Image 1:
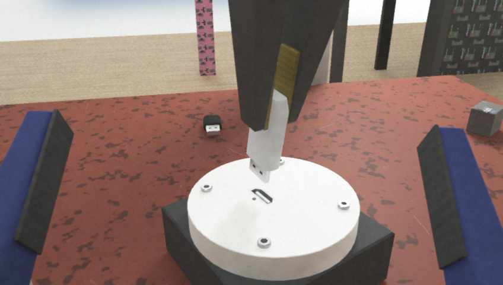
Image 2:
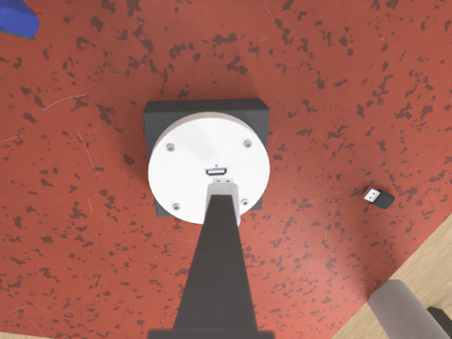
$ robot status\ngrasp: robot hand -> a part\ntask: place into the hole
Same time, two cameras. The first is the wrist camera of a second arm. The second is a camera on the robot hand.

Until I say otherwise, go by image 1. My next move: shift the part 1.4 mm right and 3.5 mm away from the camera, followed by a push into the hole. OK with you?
Not yet. That move goes the wrong way. Swing the part's tail end 7 degrees left and 4 degrees away from the camera, pivoting on its tip. Move the part 1.4 mm right and 3.5 mm towards the camera. Then slide it straight in.
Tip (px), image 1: [260, 175]
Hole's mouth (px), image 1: [262, 195]
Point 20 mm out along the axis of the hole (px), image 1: [263, 161]
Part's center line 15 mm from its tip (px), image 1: [263, 150]
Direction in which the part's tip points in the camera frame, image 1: [-0.11, 0.85, 0.52]
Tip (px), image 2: [223, 180]
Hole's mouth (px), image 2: [216, 172]
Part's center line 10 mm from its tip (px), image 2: [223, 189]
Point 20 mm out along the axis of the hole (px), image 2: [219, 187]
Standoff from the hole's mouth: 9.9 mm
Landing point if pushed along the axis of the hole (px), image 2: [221, 173]
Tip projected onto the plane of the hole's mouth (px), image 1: [260, 191]
